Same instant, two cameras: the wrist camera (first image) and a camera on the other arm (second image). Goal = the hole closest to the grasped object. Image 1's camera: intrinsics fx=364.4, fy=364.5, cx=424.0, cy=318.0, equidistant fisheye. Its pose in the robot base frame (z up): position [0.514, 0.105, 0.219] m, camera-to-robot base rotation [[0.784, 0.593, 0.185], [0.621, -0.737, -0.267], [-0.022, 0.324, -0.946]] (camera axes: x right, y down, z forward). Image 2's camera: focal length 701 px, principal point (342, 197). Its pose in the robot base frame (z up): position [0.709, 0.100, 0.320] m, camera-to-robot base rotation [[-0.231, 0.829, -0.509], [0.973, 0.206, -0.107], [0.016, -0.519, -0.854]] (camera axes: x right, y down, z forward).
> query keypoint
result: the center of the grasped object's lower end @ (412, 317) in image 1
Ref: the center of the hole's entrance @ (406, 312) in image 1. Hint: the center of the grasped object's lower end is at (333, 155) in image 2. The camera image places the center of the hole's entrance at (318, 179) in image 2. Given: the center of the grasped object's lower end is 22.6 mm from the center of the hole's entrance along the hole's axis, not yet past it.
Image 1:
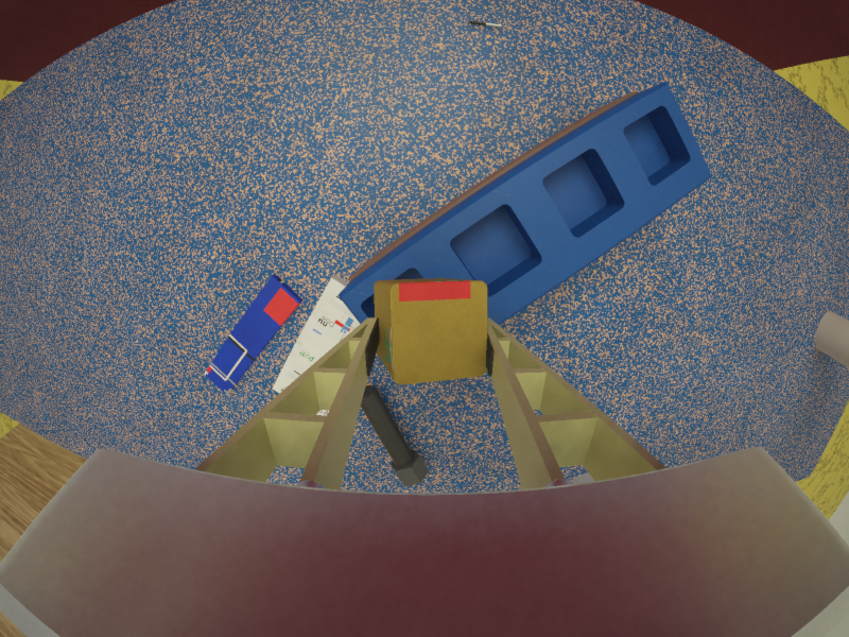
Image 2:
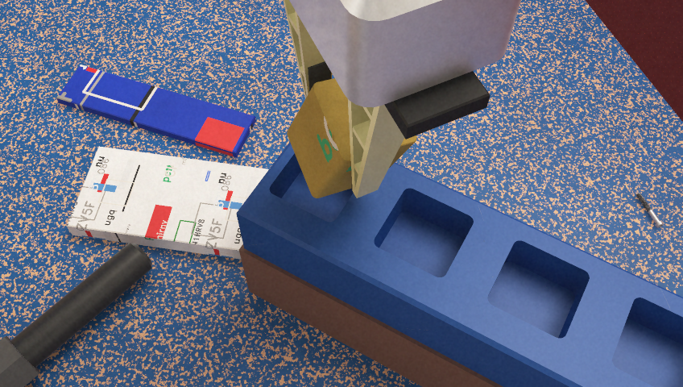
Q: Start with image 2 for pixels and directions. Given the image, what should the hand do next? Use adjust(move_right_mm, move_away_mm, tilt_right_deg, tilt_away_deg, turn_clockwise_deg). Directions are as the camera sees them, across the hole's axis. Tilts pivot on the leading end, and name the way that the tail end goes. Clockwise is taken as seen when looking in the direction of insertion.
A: adjust(-6.7, 1.9, -17, 11, -36)
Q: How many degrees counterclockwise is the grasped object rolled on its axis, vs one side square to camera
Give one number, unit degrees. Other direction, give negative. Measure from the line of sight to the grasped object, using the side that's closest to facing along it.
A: -33
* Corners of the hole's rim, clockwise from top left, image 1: (358, 304), (413, 265), (454, 320), (399, 356)
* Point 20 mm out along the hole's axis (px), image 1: (403, 326)
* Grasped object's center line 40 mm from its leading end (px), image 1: (440, 331)
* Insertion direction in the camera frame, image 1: [0.02, -0.32, 0.95]
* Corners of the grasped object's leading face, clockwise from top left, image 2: (284, 130), (352, 113), (380, 179), (313, 200)
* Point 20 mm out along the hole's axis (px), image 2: (318, 154)
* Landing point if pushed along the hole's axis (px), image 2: (333, 182)
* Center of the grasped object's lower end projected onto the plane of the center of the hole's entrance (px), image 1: (414, 302)
